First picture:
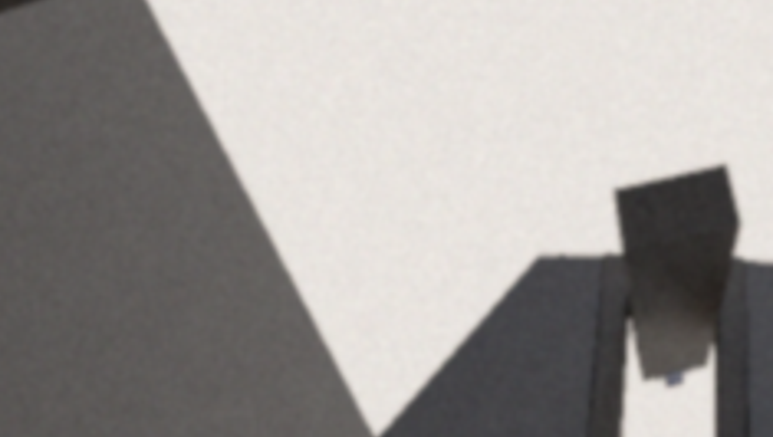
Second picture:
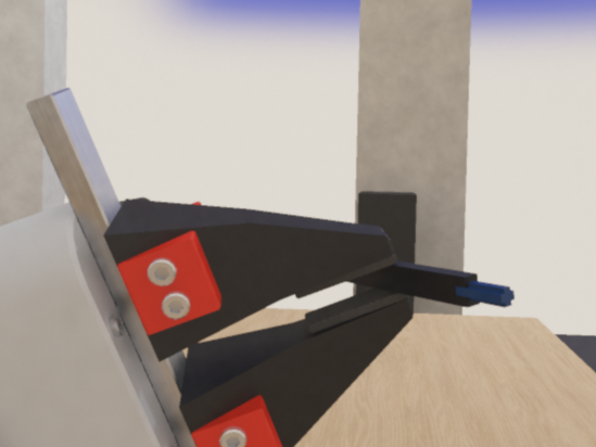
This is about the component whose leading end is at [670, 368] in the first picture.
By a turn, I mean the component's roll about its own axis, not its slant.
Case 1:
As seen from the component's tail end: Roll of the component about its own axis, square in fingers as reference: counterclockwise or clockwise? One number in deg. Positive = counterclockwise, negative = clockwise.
15
